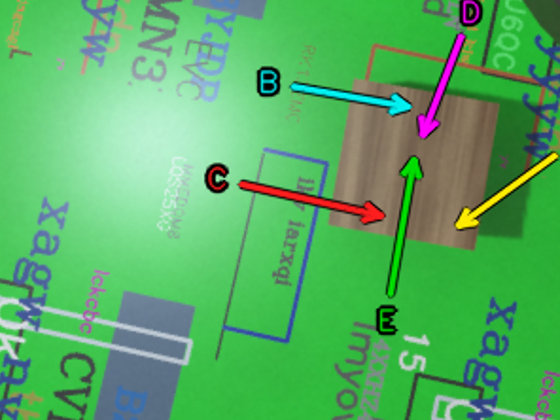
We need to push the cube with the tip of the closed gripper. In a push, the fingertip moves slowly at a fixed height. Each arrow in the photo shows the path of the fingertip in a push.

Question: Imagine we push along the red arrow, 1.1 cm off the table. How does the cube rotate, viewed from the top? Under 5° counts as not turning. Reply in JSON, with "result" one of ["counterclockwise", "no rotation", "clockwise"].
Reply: {"result": "counterclockwise"}
